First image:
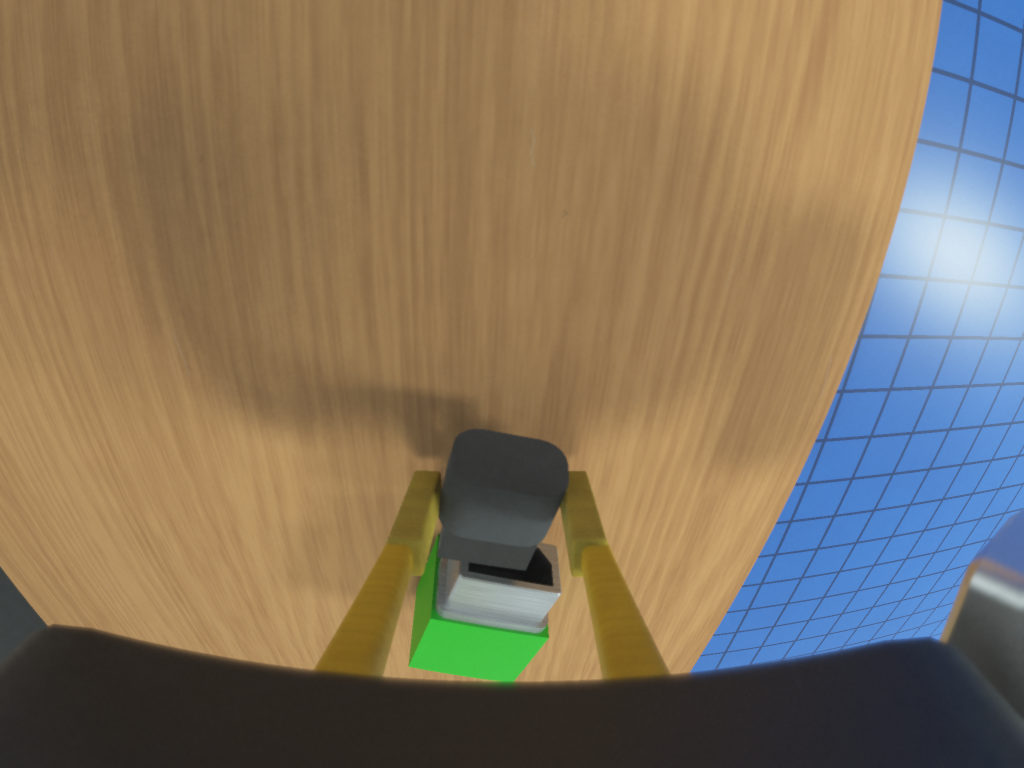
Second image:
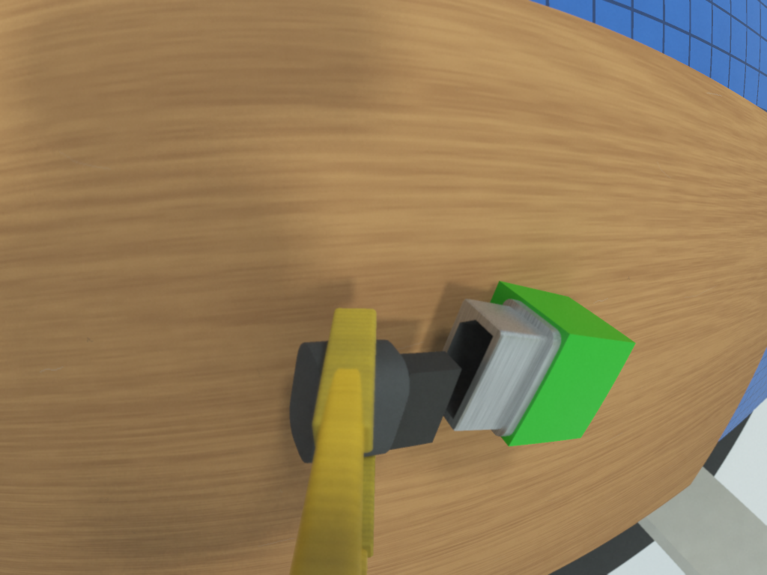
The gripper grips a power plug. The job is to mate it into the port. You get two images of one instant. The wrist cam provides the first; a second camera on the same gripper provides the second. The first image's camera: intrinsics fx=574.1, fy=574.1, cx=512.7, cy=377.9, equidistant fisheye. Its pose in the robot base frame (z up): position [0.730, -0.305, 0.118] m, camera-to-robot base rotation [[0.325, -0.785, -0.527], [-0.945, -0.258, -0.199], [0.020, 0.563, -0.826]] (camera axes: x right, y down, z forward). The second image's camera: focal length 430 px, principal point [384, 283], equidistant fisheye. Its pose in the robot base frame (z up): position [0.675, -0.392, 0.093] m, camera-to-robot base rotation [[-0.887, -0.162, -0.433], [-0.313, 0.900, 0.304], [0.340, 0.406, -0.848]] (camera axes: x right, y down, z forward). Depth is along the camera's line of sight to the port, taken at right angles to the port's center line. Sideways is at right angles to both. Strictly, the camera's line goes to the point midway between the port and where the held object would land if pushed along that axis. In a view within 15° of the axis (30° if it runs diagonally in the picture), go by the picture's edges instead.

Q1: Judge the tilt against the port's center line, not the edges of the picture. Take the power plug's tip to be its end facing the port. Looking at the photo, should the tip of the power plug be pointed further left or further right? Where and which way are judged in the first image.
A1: It should be pointed further left.
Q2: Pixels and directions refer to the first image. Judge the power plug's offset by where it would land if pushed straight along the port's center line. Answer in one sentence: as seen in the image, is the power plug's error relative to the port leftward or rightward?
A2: Its error is leftward.
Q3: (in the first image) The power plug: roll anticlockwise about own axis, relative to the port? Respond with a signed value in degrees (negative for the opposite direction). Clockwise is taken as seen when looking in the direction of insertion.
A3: -1.0
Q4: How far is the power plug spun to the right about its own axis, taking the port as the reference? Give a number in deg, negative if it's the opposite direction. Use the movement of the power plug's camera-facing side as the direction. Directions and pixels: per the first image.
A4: -1.0
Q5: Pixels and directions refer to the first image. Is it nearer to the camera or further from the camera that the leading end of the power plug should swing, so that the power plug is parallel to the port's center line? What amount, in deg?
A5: 6.5 degrees nearer
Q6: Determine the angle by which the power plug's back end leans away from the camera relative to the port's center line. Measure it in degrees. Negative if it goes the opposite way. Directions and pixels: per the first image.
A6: -6.5
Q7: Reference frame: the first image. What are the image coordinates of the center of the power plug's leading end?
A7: [482, 545]
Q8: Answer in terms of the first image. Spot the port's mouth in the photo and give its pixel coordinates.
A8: [511, 560]
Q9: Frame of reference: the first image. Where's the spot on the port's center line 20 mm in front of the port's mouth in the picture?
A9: [536, 514]
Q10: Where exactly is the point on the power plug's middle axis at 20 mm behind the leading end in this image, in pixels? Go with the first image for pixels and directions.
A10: [498, 500]
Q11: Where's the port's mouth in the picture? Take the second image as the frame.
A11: [459, 364]
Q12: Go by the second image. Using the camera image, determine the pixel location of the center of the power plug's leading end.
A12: [434, 392]
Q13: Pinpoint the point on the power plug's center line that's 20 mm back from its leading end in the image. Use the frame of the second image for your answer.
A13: [362, 400]
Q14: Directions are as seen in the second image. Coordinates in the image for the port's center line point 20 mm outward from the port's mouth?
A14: [388, 358]
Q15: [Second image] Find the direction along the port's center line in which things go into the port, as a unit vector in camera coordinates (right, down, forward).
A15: [0.89, 0.16, 0.43]
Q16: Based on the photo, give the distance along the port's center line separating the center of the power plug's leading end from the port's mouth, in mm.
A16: 3.2
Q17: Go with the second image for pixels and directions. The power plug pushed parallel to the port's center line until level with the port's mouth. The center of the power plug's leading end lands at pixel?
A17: [444, 392]
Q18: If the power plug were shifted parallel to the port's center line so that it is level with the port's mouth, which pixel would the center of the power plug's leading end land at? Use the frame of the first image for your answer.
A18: [479, 552]
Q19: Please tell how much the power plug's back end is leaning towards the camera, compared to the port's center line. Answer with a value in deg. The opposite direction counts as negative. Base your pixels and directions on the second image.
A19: 0.6
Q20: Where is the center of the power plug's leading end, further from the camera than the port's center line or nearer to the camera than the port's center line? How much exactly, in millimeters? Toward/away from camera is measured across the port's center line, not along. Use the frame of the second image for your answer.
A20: 5.6 mm further
